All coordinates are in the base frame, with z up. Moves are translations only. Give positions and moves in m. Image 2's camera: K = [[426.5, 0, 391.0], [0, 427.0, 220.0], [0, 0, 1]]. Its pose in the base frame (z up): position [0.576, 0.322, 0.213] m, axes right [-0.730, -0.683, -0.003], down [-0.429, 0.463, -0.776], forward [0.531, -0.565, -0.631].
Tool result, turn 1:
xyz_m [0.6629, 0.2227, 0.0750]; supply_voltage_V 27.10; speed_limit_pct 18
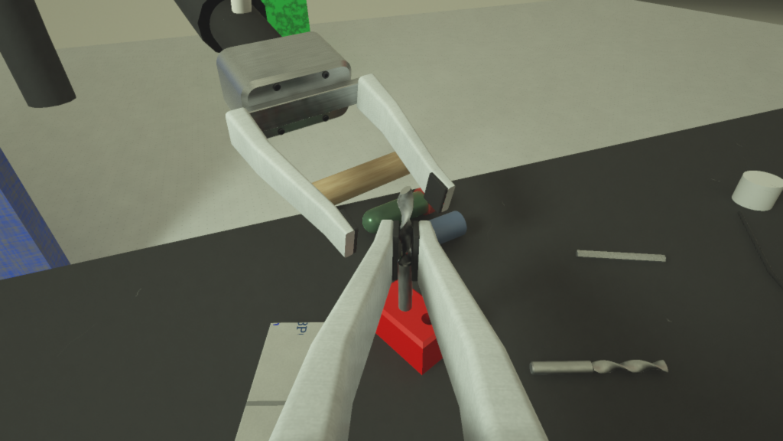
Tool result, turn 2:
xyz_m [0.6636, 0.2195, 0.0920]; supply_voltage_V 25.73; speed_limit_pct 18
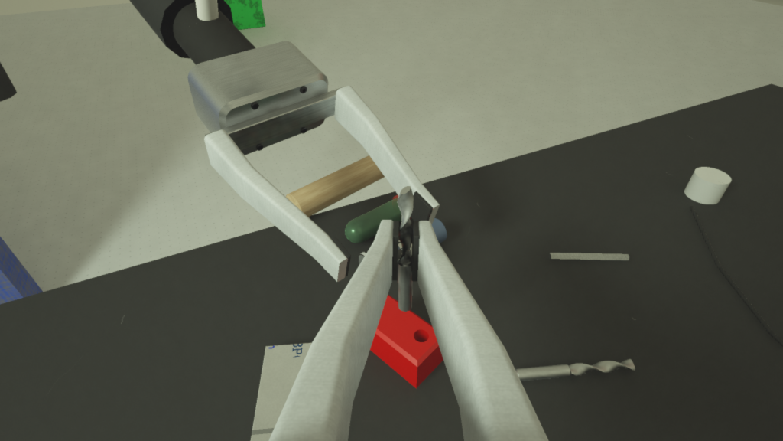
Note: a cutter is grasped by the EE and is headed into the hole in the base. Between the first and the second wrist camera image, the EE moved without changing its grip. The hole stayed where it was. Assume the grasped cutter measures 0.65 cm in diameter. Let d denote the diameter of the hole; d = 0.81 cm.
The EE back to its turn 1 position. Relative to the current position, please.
[-0.0007, 0.0032, -0.0170]
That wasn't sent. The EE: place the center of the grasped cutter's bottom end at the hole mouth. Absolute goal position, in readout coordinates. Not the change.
[0.6614, 0.2084, 0.0604]
